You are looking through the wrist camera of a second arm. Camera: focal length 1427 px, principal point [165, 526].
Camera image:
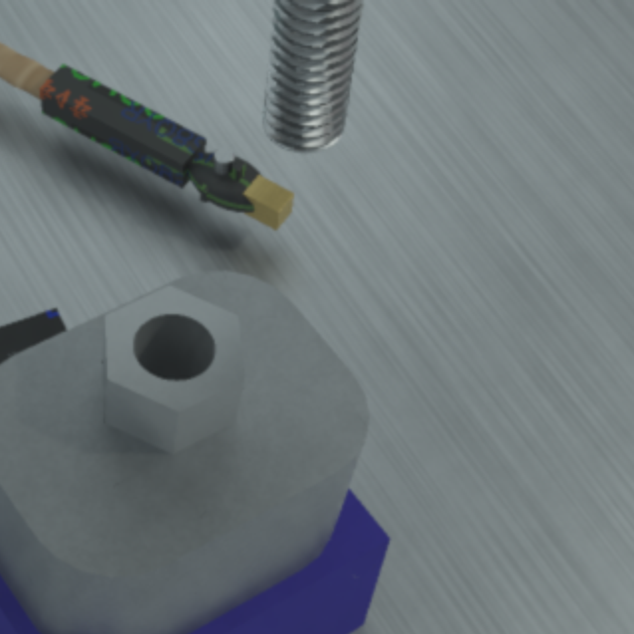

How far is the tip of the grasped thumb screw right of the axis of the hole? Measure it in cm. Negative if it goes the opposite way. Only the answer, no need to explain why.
1.1
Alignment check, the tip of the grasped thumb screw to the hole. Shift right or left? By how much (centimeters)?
Left, 1.1 cm
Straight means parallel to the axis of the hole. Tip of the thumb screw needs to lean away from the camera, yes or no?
Yes
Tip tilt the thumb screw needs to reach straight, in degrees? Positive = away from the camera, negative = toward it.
+2°
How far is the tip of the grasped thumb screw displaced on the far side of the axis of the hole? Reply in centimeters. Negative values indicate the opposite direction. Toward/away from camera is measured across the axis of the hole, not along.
1.9
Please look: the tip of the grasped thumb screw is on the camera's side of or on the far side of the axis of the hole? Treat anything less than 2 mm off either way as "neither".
Far side
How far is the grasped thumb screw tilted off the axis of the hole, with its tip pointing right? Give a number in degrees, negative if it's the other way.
4
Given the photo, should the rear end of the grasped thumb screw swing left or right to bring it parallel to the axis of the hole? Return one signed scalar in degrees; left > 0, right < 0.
-4
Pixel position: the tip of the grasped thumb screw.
[303, 127]
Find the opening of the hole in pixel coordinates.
[174, 347]
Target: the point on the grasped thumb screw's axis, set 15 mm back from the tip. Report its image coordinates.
[316, 21]
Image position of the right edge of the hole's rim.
[215, 354]
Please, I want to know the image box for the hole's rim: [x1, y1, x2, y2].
[132, 314, 215, 380]
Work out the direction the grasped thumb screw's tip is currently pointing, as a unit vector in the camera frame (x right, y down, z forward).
[-0.01, 0.54, 0.84]
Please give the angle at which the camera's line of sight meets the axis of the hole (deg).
37°
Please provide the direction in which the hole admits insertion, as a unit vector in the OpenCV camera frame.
[-0.08, 0.50, 0.86]
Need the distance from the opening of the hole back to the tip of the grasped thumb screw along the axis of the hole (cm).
2.2 cm
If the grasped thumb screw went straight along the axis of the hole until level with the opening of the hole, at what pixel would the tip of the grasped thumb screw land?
[277, 248]
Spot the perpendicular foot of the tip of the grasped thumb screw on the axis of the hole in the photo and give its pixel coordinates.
[189, 229]
